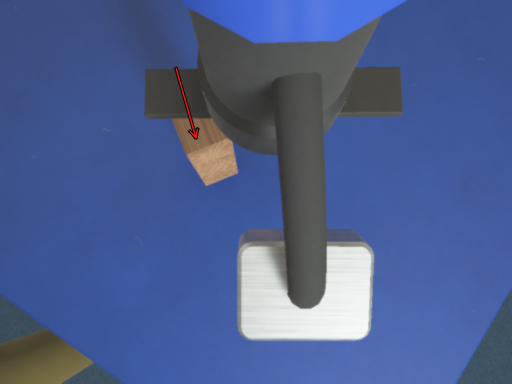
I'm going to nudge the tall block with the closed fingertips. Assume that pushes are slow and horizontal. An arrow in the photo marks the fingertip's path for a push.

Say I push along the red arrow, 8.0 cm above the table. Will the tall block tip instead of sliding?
Yes

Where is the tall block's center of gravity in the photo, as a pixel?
(209, 146)
